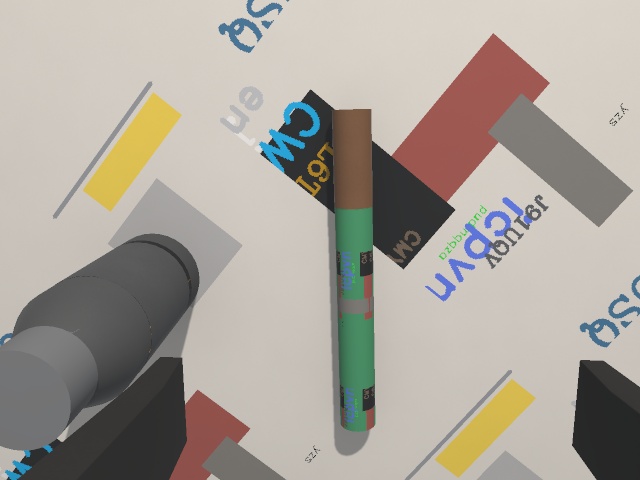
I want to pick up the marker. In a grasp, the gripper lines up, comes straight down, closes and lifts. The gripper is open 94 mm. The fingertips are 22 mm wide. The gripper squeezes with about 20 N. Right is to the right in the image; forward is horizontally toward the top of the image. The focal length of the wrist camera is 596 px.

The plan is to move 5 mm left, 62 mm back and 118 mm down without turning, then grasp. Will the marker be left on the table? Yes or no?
No

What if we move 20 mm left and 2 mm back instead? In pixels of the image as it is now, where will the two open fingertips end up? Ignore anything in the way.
(103, 406) and (490, 409)

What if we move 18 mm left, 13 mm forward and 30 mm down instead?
(146, 308) and (474, 309)

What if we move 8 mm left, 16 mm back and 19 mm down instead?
(176, 420) and (515, 424)

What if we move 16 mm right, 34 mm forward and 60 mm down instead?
(273, 220) and (561, 220)

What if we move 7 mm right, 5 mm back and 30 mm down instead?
(234, 370) and (558, 372)

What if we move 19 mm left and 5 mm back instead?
(110, 418) and (495, 422)

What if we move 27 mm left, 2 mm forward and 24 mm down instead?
(109, 352) and (444, 354)
